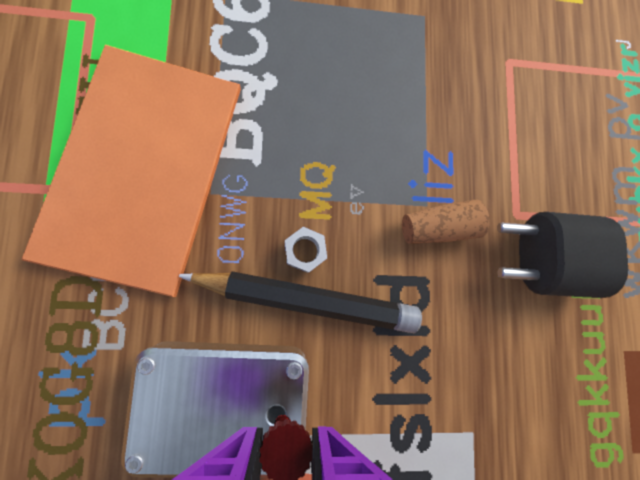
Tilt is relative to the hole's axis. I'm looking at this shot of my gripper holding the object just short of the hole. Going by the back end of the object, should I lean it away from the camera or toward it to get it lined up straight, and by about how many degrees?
Away from the camera, 5.7°
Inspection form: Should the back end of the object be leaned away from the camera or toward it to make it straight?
The back end should be leaned 5.7° away from the camera.
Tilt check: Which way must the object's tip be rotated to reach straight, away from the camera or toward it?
The tip must be rotated 5.7° toward the camera.
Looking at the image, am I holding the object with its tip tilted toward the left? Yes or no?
Yes
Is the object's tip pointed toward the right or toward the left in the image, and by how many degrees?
Toward the left, 1.9°
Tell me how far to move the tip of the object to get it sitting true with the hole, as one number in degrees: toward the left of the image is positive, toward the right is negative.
-1.9°
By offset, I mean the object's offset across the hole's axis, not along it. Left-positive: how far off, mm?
-2 mm
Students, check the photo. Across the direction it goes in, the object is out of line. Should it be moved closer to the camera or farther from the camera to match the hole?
Closer
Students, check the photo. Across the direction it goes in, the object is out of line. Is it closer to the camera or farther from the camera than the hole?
Farther
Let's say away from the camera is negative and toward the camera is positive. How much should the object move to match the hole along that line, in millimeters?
+1 mm
